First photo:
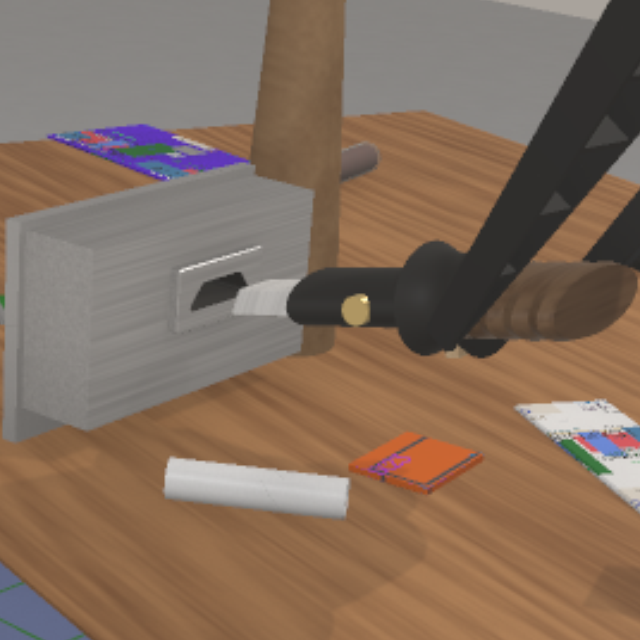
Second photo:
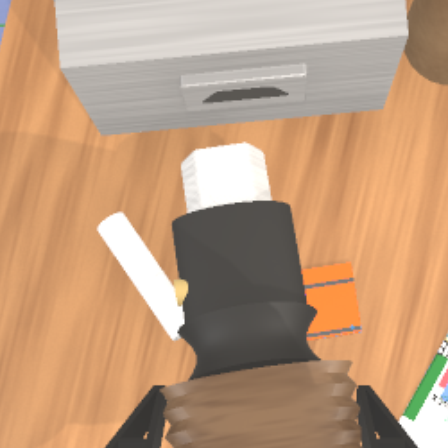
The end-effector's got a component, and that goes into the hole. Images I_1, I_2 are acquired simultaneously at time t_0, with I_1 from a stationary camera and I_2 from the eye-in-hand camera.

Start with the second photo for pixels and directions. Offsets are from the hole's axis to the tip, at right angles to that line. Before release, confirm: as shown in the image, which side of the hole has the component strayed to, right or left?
Left
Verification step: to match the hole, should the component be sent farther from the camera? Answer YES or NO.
YES
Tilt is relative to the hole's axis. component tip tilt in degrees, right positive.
-4
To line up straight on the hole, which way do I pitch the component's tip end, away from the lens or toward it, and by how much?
Toward the lens, 12°
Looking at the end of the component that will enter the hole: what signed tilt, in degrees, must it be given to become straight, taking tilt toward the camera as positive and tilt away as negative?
12°
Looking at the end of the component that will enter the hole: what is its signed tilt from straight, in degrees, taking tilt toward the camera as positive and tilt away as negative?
-12°
